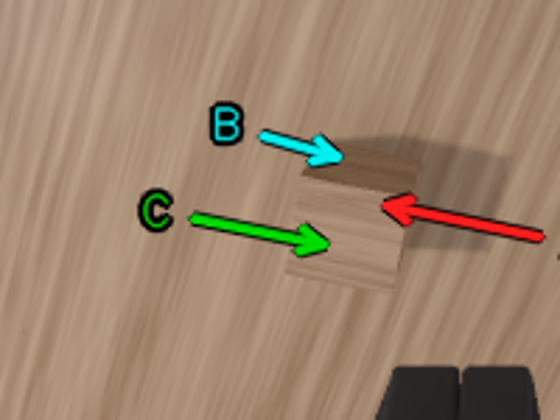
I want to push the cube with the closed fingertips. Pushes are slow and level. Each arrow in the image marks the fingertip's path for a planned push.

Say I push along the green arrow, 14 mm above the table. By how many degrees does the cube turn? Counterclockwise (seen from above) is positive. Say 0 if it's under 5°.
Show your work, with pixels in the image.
The push goes from [194, 218] to [323, 244].
In the image, it goes mostly right.
The center of mass is at [356, 215].
The push's line passes below the center of mass.
Pushing right, below the center of mass, turns it counterclockwise.
Answer: 31
